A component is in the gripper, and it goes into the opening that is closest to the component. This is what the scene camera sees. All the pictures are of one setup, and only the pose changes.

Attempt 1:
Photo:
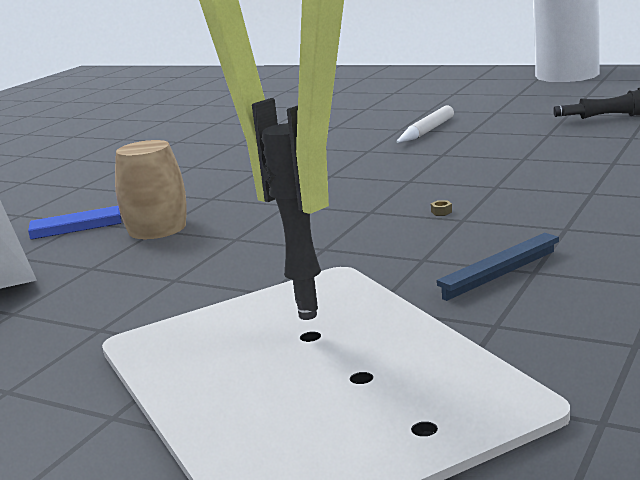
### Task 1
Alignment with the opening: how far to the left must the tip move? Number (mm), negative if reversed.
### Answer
0.0
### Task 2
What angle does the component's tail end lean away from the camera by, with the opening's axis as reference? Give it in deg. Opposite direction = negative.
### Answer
0

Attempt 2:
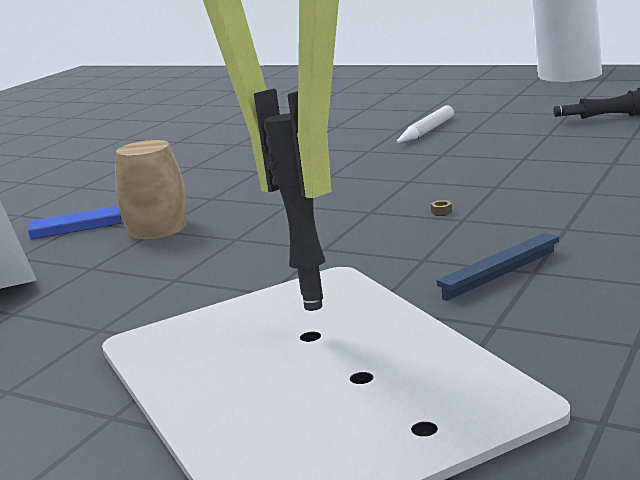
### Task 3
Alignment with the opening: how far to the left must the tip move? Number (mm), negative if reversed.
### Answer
2.5
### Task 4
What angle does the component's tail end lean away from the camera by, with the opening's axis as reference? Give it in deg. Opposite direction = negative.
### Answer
5

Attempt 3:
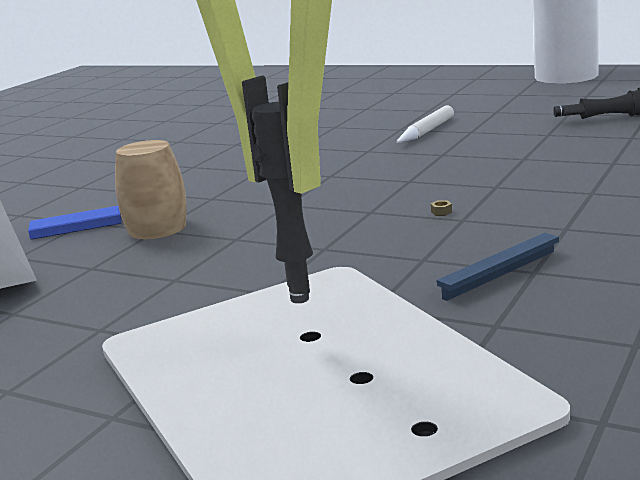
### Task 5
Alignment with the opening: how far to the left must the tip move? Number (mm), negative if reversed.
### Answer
-2.2
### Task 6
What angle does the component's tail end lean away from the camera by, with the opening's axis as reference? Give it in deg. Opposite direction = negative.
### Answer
0
